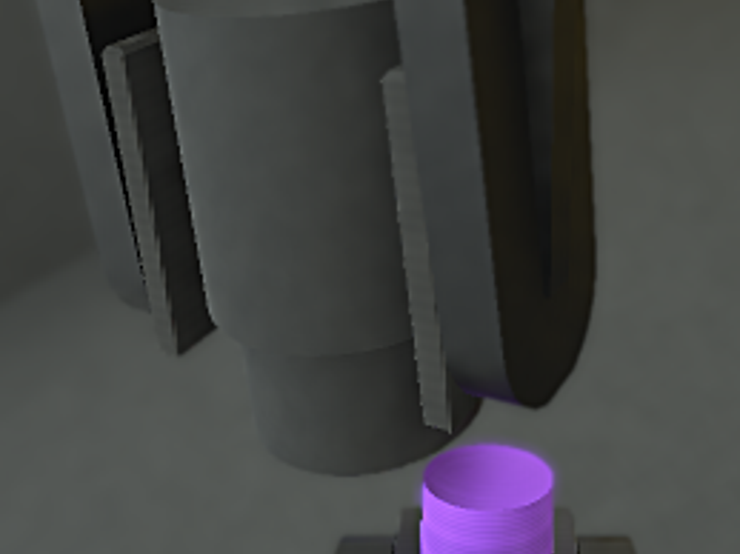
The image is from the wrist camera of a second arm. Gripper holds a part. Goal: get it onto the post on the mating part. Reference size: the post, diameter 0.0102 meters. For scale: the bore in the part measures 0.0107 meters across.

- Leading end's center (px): (371, 399)
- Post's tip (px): (487, 475)
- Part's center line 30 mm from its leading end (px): (323, 51)
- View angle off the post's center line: 62.1°
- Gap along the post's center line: 4 mm
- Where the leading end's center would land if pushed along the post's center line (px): (371, 446)
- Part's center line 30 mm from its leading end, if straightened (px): (373, 36)
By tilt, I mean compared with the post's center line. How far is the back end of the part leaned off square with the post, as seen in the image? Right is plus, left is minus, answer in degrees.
-6.5°
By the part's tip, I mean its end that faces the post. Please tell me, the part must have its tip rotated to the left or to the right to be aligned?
To the left.
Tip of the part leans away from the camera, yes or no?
Yes
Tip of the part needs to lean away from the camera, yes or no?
No
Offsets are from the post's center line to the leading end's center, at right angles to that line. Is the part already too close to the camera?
No
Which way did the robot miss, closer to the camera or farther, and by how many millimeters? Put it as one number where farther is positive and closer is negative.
+5 mm
